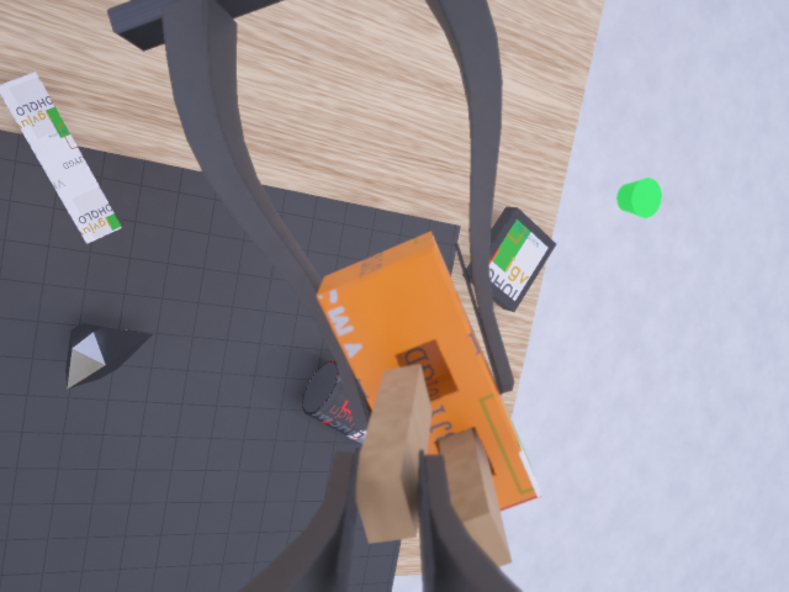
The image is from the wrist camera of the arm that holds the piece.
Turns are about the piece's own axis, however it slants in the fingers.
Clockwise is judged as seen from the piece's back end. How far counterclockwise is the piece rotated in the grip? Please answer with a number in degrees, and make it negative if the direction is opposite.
15

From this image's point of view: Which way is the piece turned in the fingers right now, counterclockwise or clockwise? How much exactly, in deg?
counterclockwise, 15°

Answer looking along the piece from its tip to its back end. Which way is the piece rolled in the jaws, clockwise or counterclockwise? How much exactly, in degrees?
clockwise, 15°
